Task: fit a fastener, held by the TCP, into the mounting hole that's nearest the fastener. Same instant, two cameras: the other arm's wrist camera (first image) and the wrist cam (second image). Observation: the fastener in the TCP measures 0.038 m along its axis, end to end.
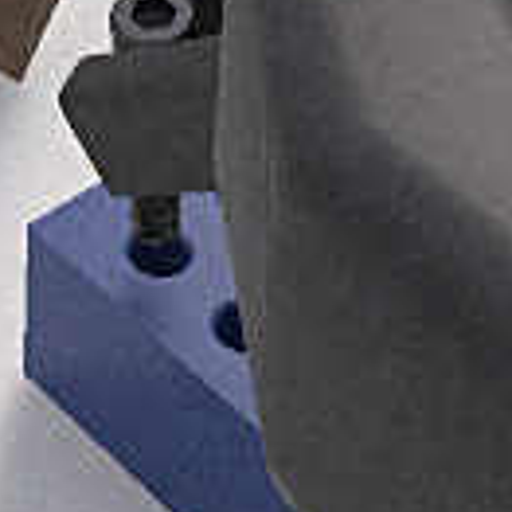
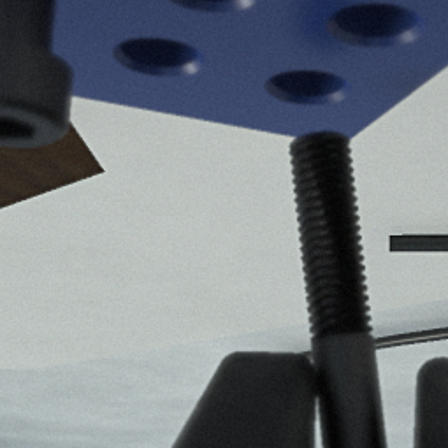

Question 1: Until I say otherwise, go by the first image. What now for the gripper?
Swing the fastener's tail end 3° right and 8° farther from the camera, pivoting on its leading end. Shift the fastener 1 mm farther from the camera. Then slide it straight in.
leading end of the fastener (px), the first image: (156, 225)
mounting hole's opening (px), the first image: (159, 251)
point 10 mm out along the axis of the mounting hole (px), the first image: (163, 190)
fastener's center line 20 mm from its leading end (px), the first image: (155, 116)
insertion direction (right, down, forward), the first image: [0.02, 0.81, 0.58]
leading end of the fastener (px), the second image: (319, 141)
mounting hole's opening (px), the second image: (308, 88)
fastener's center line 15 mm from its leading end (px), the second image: (336, 294)
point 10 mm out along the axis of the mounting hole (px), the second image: (304, 187)
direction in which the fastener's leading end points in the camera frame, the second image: [-0.11, -0.97, 0.22]
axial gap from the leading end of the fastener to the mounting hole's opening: 5 mm
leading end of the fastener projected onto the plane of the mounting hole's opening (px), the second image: (321, 88)
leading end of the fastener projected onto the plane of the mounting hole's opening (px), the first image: (154, 258)

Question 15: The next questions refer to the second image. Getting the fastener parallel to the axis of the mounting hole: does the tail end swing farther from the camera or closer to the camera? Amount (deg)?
0°
